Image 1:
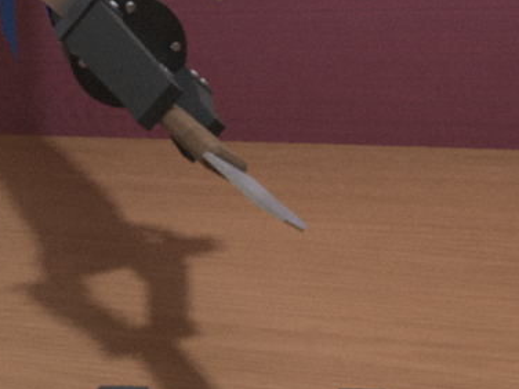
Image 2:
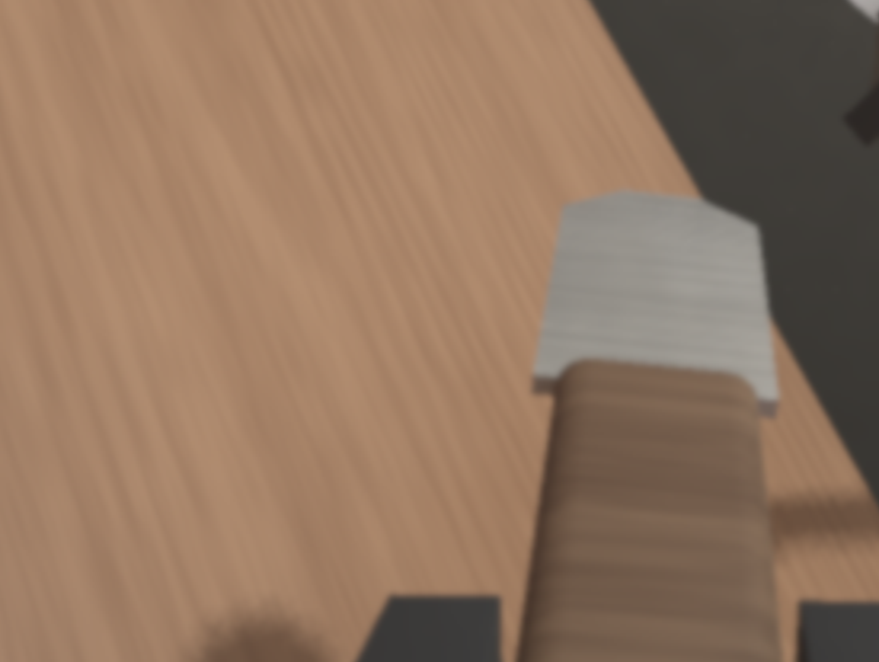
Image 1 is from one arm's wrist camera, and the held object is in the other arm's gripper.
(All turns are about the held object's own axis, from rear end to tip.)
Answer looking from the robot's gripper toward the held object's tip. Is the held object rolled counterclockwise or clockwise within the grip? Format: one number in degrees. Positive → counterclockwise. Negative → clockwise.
-5.6
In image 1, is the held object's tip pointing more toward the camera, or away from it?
toward
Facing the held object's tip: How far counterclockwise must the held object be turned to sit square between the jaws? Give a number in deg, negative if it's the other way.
-5.6
